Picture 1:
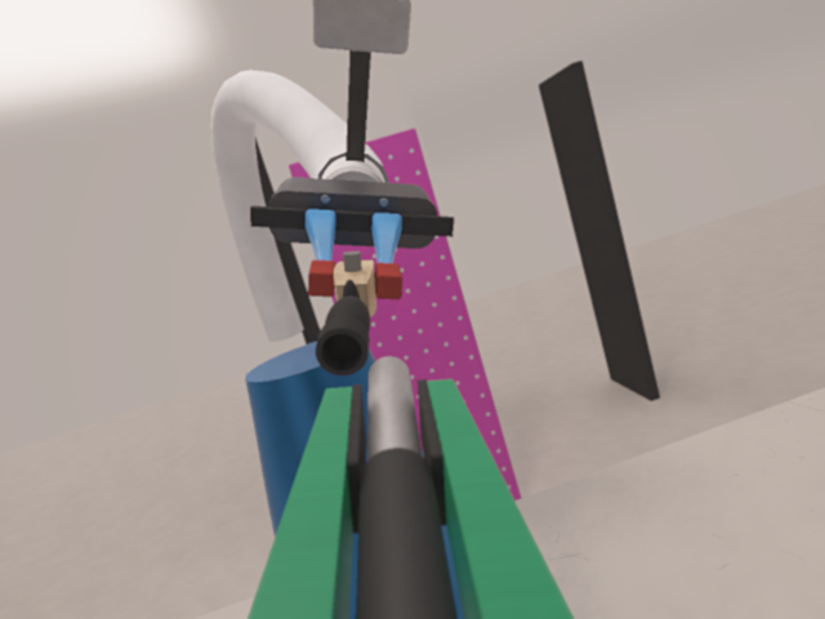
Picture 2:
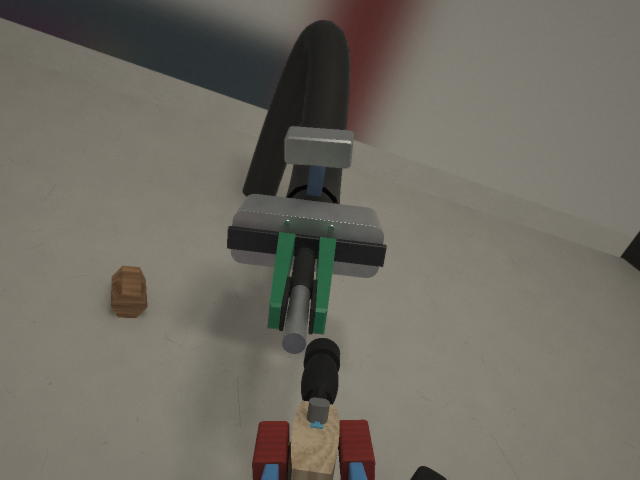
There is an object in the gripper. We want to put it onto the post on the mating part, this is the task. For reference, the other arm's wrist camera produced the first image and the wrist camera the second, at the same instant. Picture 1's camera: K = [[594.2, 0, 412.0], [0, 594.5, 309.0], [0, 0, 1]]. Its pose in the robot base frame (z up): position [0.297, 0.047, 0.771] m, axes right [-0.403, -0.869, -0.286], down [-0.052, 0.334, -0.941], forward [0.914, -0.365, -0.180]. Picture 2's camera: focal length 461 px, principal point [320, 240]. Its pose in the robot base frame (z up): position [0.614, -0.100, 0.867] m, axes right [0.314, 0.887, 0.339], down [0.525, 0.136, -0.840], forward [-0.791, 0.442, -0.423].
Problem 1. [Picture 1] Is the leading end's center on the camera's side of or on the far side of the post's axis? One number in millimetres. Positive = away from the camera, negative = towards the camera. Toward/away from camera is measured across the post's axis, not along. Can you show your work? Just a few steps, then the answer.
Picture 1: leading end at [341, 352], post at [389, 375]
Picture 2: leading end at [322, 353], post at [294, 343]
Let g be the gap along the axis, d the offset away from picture 1's camera, and s the offset to the right in picture 1
s ≈ -14.3 mm
In picture 1 it looks 8.2 mm out along the axis: 0.38 g - 0.92 d - 0.1 s = 8.2
In picture 2 it looks 2.7 mm out along the axis: 0.54 g + 0.83 d + 0.1 s = 2.7
Solving: g = 11.6 mm, d = -2.6 mm
Answer: -2.6

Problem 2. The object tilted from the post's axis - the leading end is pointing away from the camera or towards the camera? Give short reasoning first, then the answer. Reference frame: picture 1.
Leading end at [341, 352]
50 mm back along its center line: [353, 299]
If it were straight, that would be at [348, 308]
The difference has a component of 9.2 px towards the camera
At about 2.49 px/mm, that's 9.2 / 2.49 = 3.7 mm
Its back end leans asin(3.7 / 50) = 4° that way, so its leading end points away from the camera
Answer: away

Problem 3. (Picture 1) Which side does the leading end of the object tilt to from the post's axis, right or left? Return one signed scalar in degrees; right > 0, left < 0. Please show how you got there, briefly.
Leading end at [341, 352]
50 mm back along its center line: [353, 299]
If it were straight, that would be at [348, 308]
The difference has a component of 5.0 px right
At about 2.6 px/mm, that's 5.0 / 2.6 = 1.9 mm
Its back end leans asin(1.9 / 50) = 2° that way, so its leading end points left
Answer: -2
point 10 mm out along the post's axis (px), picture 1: [388, 363]
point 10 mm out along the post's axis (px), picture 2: [292, 355]
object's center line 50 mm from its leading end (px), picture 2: [315, 423]
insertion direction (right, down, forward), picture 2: [0.02, -0.34, 0.94]
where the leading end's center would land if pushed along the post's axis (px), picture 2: [323, 339]
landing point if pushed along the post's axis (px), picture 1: [339, 366]

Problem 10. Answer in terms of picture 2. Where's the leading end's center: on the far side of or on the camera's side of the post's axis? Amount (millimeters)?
camera's side, 3.4 mm

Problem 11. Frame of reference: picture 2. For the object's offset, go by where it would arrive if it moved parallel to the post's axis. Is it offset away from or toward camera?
Toward
